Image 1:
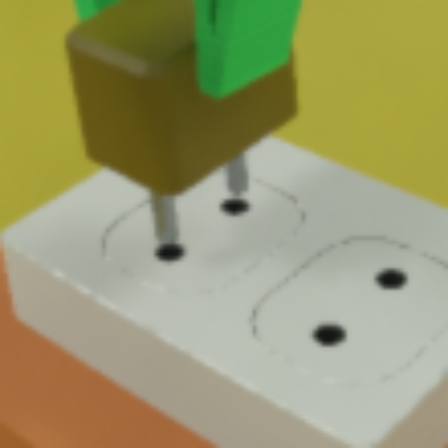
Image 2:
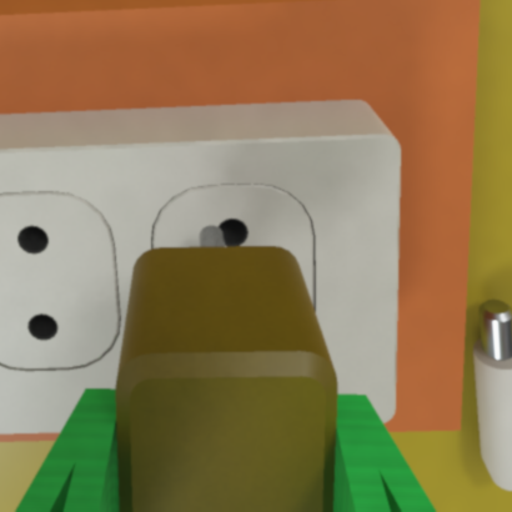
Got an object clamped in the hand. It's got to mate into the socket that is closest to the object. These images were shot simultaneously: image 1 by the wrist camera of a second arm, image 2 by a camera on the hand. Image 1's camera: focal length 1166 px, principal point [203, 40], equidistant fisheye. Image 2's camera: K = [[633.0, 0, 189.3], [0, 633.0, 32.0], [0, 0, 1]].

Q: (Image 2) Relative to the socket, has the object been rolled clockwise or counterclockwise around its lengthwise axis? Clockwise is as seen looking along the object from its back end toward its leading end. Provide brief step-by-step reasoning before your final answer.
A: Across its leading end, its midline runs from [199, 284] to [223, 284]
Matched to the socket, that would run from [199, 285] to [223, 284]
So it's rolled about 2° clockwise
Answer: clockwise
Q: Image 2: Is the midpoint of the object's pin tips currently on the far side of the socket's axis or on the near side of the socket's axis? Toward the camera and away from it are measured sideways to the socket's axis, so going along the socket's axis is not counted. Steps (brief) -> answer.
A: Image 2: leading end at [211, 284], socket at [234, 277]
Image 1: leading end at [204, 213], socket at [203, 228]
Let g be the gap along the axis, d the offset away from image 2's camera, and s the offset to the right in image 2
s ≈ -4.3 mm
In image 2 it looks 0.9 mm out along the axis: 0.55 g + 0.83 d + 0.02 s = 0.9
In image 1 it looks 2.8 mm out along the axis: 0.8 g + 0.43 d + 0.42 s = 2.8
Solving: g = 8.0 mm, d = -4.1 mm
Answer: near side
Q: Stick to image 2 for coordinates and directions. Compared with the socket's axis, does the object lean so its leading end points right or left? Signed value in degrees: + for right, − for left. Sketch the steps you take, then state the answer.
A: Leading end at [211, 284]
30 mm back along its center line: [220, 411]
If it were straight, that would be at [214, 420]
The difference has a component of 7.1 px right
At about 7.53 px/mm, that's 7.1 / 7.53 = 0.9 mm
Its back end leans asin(0.9 / 30) = 2° that way, so its leading end points left
Answer: -2
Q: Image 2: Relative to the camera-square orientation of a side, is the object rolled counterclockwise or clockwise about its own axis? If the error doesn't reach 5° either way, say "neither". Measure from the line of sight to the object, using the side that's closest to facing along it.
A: neither
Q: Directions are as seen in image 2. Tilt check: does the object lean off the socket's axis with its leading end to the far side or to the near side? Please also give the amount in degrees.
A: 2° to the far side
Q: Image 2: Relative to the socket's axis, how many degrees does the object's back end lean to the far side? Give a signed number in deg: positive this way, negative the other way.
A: -2
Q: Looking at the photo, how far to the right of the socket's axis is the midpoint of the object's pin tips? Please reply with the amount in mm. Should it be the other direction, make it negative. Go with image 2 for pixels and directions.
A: -4.3
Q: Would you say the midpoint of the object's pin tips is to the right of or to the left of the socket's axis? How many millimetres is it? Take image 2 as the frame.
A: 4.3 mm left
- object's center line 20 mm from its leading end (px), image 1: [192, 125]
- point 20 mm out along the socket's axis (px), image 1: [197, 143]
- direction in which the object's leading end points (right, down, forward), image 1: [0.11, 0.88, 0.47]
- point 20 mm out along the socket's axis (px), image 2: [240, 350]
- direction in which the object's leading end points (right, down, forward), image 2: [-0.01, -0.17, 0.99]
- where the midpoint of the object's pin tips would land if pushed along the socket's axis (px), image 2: [210, 259]
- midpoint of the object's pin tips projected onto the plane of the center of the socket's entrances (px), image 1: [206, 246]
